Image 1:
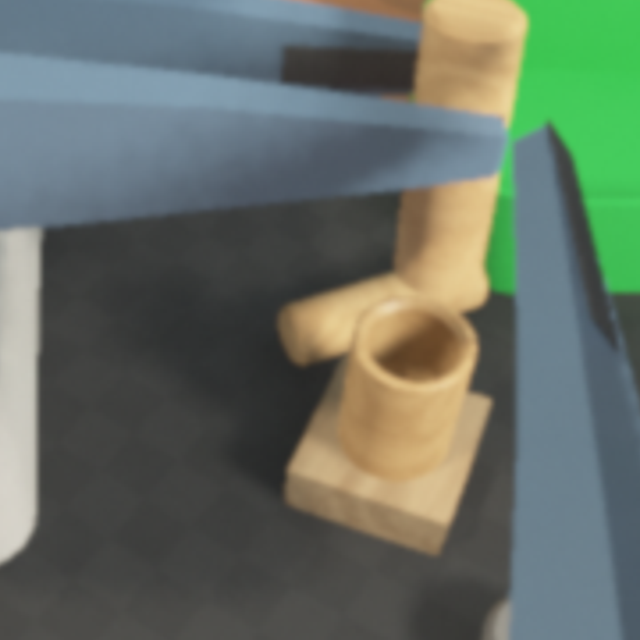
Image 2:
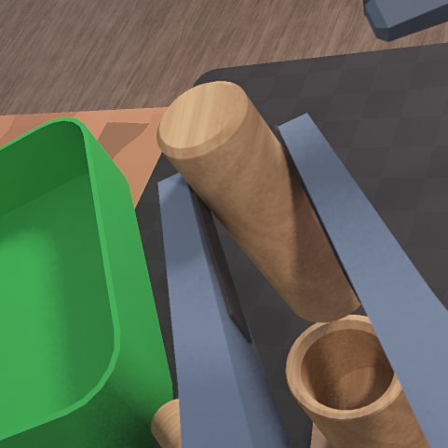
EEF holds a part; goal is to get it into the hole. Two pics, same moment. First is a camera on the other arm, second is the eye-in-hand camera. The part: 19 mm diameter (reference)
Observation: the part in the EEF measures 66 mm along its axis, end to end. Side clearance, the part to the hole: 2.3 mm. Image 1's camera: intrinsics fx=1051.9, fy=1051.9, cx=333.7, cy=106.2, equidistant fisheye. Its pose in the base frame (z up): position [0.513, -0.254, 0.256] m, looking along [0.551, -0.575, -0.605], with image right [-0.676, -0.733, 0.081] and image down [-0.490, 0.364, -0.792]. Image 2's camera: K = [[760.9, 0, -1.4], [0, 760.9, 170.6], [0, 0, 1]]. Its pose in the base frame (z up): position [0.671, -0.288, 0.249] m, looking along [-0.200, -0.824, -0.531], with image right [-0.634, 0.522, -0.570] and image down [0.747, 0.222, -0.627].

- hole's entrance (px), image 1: (414,339)
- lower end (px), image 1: (436,272)
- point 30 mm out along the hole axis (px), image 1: (432,255)
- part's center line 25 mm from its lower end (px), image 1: (450,184)
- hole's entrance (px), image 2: (343,364)
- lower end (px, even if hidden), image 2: (328,289)
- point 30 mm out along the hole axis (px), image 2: (302,304)
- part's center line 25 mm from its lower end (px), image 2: (285,232)
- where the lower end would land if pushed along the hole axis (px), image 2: (370,356)
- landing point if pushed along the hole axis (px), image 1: (416,361)

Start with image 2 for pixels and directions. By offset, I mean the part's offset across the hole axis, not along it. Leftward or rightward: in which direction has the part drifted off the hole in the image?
Rightward

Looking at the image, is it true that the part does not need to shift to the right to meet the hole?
Yes

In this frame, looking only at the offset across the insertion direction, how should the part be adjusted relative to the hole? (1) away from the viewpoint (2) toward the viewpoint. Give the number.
1

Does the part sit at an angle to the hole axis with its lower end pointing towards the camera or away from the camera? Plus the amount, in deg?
1.0° away

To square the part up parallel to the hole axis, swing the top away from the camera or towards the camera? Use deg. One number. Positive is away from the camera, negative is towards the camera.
+1.0

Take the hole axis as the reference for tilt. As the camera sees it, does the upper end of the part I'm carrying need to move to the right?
Yes

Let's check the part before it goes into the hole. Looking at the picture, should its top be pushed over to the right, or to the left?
Right

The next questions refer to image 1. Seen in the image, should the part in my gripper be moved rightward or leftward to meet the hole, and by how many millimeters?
Leftward, 1.7 mm
